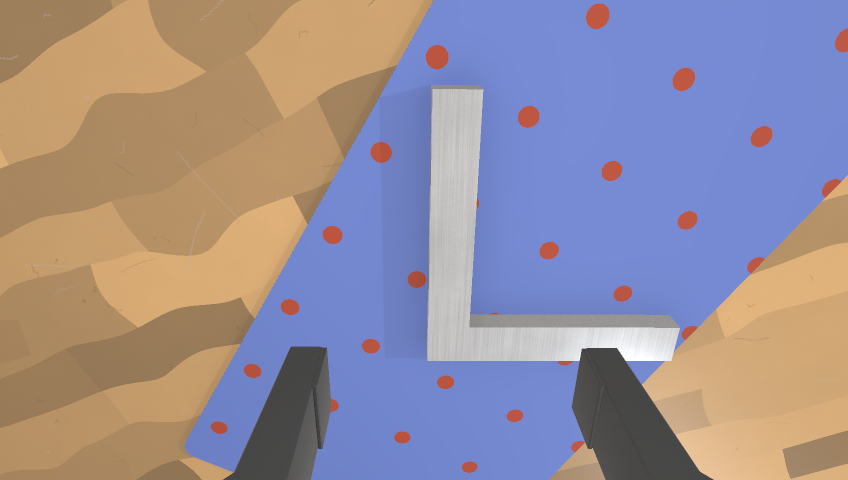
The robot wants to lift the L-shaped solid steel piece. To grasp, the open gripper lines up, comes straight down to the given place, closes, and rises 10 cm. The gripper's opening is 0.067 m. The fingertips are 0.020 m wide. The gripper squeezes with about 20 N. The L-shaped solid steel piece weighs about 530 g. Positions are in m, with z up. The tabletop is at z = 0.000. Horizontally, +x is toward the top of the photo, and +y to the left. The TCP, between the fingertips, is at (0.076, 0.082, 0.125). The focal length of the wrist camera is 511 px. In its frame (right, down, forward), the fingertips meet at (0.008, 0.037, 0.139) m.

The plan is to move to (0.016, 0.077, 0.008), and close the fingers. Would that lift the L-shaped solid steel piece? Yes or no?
No
